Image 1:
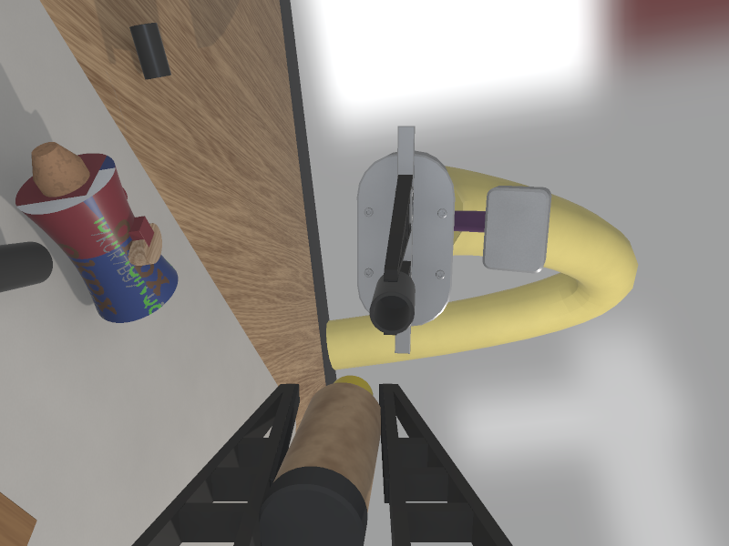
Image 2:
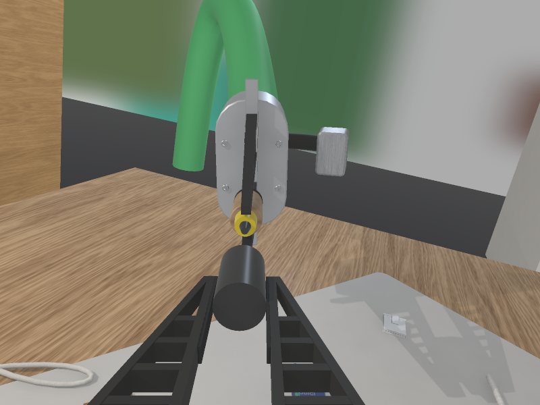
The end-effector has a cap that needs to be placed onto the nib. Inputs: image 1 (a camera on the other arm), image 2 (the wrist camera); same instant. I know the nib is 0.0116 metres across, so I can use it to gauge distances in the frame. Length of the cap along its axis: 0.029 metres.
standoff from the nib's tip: 53.0 mm
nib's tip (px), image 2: x=244, y=231

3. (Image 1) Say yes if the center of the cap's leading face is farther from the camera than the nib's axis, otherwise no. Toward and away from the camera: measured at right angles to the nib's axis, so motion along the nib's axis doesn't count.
no
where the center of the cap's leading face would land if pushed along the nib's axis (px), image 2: x=247, y=219
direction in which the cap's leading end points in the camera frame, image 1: [-0.10, 0.25, -0.96]
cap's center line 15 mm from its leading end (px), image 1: x=393, y=300
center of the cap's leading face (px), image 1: x=391, y=313
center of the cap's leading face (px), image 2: x=242, y=265
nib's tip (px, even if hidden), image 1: x=355, y=383
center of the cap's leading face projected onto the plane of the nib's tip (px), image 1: x=377, y=378
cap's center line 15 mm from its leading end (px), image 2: x=241, y=284
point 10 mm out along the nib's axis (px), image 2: x=243, y=238
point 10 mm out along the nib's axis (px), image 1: x=359, y=367

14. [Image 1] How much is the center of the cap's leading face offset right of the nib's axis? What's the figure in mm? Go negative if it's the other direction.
5.1

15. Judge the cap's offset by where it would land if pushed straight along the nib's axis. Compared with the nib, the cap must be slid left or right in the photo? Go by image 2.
Left

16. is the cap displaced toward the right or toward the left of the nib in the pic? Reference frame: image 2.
toward the right
